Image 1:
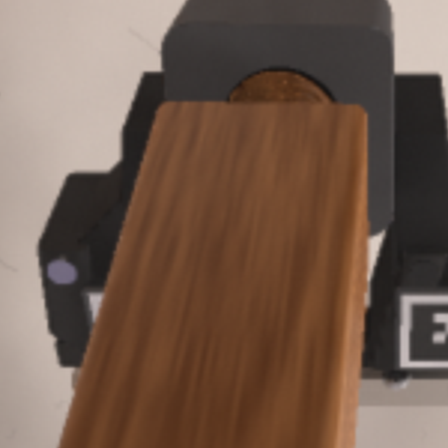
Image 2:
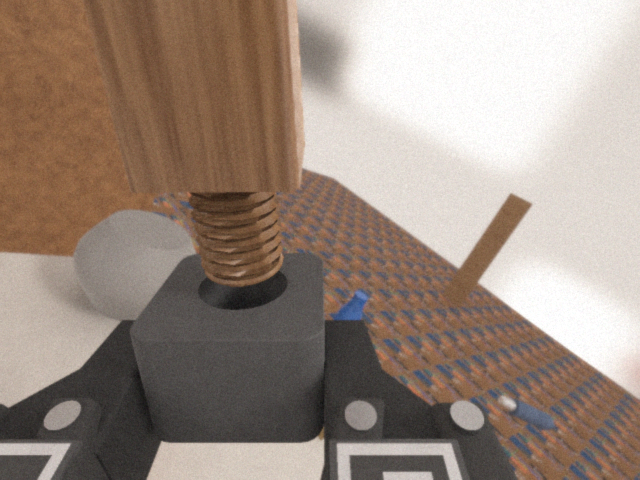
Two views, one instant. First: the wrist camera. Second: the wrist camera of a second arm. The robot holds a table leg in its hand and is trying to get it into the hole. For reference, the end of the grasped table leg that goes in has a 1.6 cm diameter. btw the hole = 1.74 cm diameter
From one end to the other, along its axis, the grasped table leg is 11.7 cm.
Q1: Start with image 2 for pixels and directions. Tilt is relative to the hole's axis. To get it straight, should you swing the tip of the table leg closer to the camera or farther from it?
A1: closer

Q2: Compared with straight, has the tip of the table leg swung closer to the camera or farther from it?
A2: farther

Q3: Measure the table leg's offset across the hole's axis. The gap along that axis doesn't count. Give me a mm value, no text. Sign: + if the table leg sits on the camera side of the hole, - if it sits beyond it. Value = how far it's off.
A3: -2

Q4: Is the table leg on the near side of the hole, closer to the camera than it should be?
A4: No

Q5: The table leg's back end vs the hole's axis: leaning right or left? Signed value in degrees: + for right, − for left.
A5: -2

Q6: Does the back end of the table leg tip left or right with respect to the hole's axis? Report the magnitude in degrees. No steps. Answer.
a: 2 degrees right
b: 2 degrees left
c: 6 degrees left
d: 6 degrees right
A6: b
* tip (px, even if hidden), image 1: (280, 123)
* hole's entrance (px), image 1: (282, 128)
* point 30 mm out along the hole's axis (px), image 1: (265, 211)
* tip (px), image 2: (244, 264)
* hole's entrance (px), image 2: (243, 284)
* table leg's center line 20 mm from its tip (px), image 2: (230, 167)
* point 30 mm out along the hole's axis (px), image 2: (228, 127)
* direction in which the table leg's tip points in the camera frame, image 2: [0.01, 0.86, 0.51]
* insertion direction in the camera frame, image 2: [0.00, 0.92, 0.40]
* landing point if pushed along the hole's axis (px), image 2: (245, 279)
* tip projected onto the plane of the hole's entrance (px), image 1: (282, 115)
